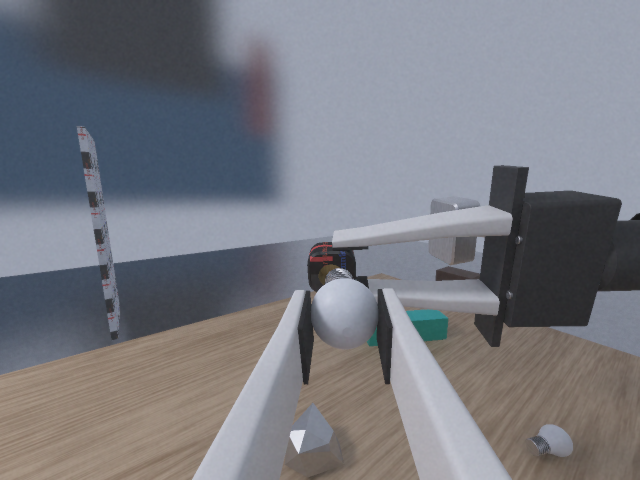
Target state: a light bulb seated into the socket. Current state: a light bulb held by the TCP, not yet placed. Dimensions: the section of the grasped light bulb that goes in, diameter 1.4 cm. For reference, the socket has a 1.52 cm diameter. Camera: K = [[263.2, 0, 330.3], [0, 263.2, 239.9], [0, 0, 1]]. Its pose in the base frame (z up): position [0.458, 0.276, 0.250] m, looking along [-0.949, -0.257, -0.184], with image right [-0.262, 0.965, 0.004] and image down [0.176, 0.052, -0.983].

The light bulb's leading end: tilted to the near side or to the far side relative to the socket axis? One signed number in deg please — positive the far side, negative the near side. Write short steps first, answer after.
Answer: Leading end at (338, 281)
30 mm back along its center line: (344, 313)
If it were straight, that would be at (340, 318)
The difference has a component of 4.9 px to the near side
At about 2.31 px/mm, that's 4.9 / 2.31 = 2.1 mm
Its back end leans asin(2.1 / 30) = 4° that way, so its leading end points to the far side
=> 4
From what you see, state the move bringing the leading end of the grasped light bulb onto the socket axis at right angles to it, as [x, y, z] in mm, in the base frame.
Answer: [-0.5, -4.1, -11.5]
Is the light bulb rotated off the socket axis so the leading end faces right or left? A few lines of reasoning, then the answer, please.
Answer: Leading end at (338, 281)
30 mm back along its center line: (344, 313)
If it were straight, that would be at (340, 318)
The difference has a component of 3.7 px right
At about 2.69 px/mm, that's 3.7 / 2.69 = 1.4 mm
Its back end leans asin(1.4 / 30) = 3° that way, so its leading end points left
=> left
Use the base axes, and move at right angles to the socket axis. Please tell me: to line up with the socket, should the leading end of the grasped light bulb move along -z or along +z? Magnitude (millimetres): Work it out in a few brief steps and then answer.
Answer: Move right ≈ -4.1 mm, along [-0.25, 0.97, 0.02]
Move to the far side ≈ 11.5 mm, along [-0.13, -0.01, -0.99]
z: -4.1 × 0.02 + 11.5 × -0.99 = -11.5 mm
=> -z, 11.5 mm
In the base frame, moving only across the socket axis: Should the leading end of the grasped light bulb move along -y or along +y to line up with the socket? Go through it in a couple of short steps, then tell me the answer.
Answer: Move right ≈ -4.1 mm, along [-0.25, 0.97, 0.02]
Move to the far side ≈ 11.5 mm, along [-0.13, -0.01, -0.99]
y: -4.1 × 0.97 + 11.5 × -0.01 = -4.1 mm
=> -y
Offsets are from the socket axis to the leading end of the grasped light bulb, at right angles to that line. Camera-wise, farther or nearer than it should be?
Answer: Nearer
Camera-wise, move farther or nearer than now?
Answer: Farther
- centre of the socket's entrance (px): (331, 276)
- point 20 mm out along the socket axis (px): (331, 293)
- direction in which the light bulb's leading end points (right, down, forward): [-0.04, -0.24, 0.97]
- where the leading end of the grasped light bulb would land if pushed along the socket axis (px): (337, 258)
